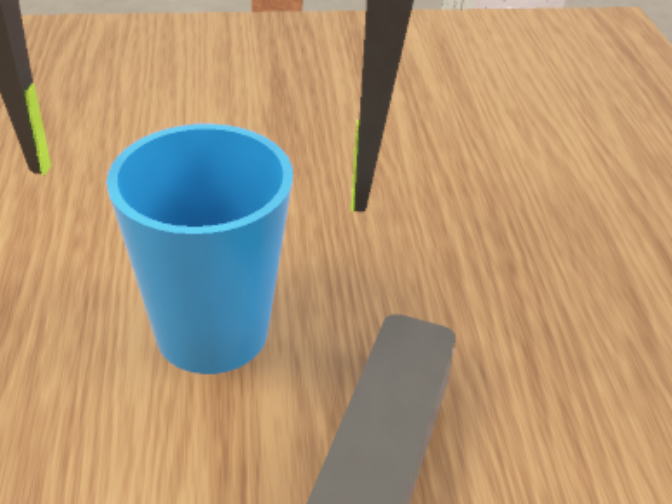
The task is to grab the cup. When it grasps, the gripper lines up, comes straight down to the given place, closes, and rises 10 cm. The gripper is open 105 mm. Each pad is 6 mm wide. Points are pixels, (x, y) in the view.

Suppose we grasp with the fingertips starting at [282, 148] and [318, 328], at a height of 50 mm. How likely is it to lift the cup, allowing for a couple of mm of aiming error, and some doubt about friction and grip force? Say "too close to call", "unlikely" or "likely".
unlikely
